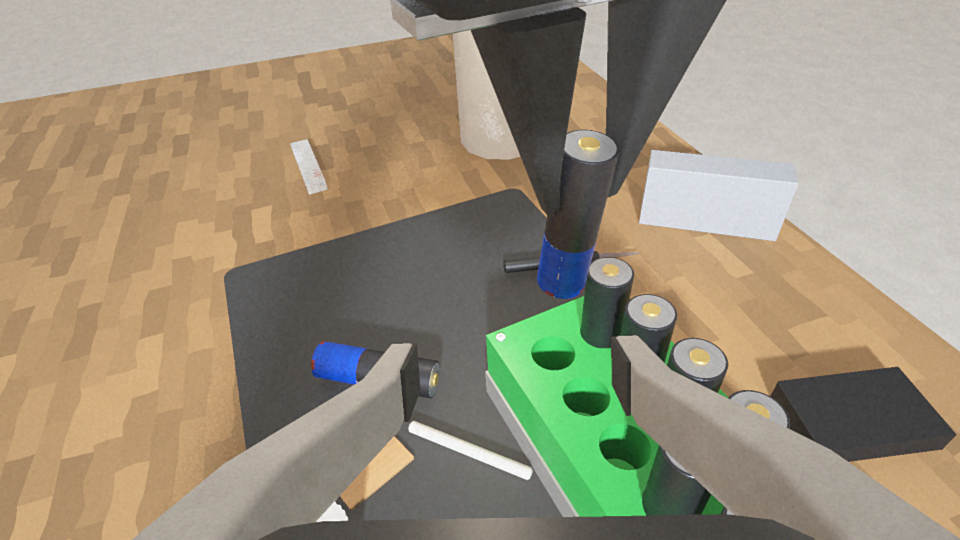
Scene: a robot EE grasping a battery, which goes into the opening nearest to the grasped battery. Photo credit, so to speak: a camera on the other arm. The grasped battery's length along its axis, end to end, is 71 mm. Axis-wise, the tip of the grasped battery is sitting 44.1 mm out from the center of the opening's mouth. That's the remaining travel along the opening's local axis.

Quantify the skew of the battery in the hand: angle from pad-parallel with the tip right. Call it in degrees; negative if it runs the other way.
-2

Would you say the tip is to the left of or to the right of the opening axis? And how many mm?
1 mm right

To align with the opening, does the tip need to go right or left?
Left

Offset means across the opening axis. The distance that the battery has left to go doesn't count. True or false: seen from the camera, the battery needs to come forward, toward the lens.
True

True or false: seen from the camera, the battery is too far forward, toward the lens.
False

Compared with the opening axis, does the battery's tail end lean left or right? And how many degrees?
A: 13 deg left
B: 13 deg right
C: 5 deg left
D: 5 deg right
D

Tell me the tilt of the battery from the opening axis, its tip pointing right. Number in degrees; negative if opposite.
-5

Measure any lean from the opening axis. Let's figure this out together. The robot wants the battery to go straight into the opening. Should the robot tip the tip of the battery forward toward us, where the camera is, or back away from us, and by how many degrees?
Forward toward us, 4 degrees.

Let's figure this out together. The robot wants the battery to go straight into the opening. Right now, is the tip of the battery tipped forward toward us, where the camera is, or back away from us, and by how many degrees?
Back away from us, 4 degrees.
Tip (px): [560, 281]
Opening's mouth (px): [553, 353]
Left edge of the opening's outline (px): [531, 351]
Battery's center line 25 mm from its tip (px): [569, 239]
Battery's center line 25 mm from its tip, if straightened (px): [563, 236]
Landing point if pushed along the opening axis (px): [556, 347]
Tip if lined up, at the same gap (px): [557, 287]
